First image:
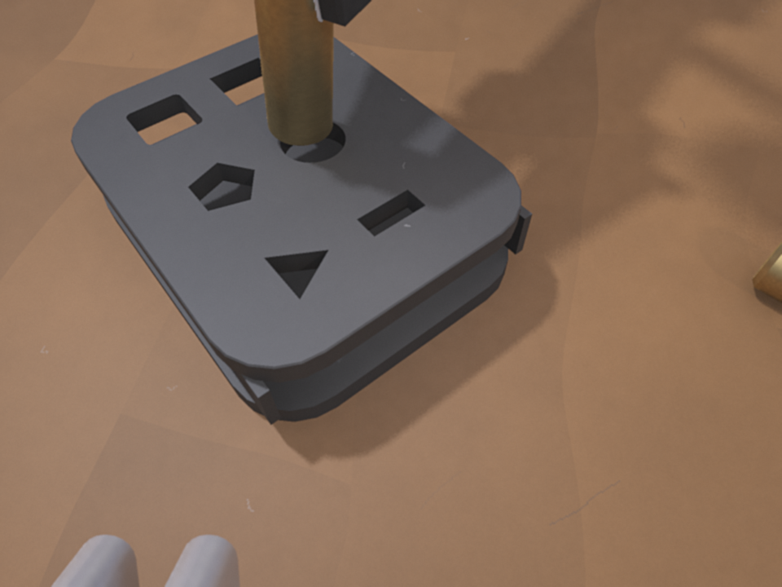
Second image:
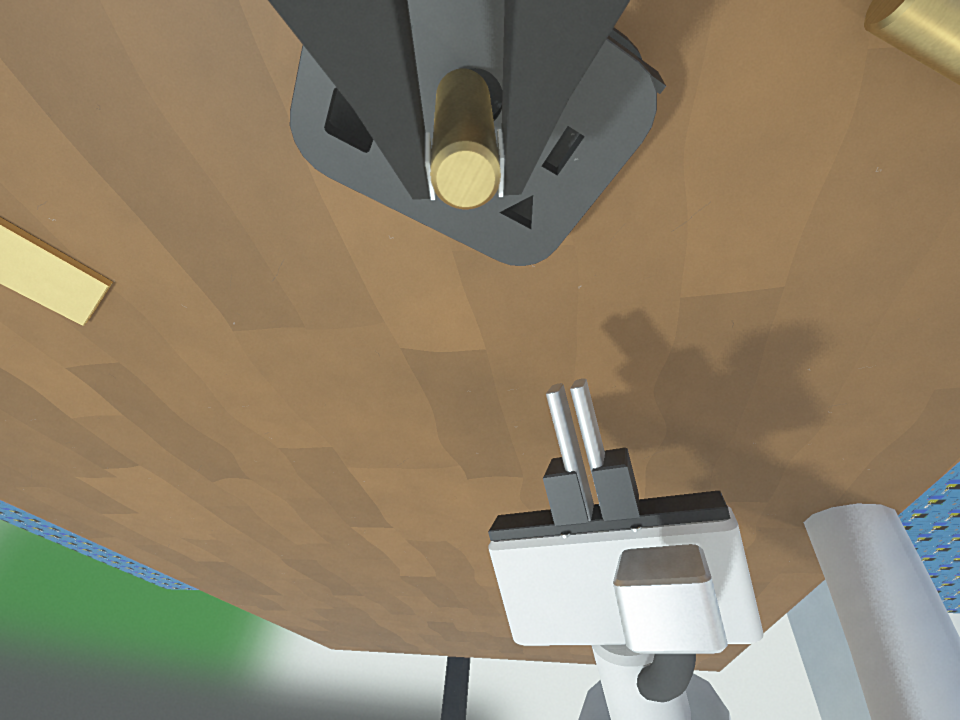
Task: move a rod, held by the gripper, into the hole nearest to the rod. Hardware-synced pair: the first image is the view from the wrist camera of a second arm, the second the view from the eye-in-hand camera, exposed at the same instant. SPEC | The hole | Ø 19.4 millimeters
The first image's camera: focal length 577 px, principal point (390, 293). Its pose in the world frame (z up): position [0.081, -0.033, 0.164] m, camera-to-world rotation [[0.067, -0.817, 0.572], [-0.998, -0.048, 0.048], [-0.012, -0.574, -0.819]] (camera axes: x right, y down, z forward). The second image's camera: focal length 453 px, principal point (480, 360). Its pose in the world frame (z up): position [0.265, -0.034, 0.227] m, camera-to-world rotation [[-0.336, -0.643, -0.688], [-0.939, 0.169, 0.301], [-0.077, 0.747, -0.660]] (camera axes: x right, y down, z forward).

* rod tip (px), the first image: (300, 127)
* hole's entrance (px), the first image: (312, 140)
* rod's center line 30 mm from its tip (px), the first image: (296, 34)
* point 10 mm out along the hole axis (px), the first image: (308, 111)
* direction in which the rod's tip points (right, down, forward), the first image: [-0.09, 0.53, 0.84]
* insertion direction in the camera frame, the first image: [0.01, 0.57, 0.82]
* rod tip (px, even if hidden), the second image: (462, 97)
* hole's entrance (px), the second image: (476, 99)
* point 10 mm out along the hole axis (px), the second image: (473, 110)
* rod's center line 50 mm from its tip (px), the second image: (465, 163)
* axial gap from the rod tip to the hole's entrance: 2 mm
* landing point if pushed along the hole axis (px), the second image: (463, 95)
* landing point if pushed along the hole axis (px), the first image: (301, 133)
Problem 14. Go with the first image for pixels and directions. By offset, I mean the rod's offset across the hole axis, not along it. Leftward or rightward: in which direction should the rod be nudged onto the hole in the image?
Rightward
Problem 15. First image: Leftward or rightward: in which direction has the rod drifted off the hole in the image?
Leftward
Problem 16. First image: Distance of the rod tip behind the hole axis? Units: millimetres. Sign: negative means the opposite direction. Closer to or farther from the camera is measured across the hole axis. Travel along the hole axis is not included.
4
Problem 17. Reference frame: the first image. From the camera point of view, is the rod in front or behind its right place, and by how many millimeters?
Behind, 4 mm
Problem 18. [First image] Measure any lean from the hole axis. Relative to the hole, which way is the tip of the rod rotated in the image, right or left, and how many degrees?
Left, 5 degrees
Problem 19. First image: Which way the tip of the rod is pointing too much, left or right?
It points too much to the left.
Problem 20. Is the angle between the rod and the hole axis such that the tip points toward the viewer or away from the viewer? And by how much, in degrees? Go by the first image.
away, 4°
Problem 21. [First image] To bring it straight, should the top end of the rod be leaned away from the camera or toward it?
Lean it 4 degrees away from the camera.
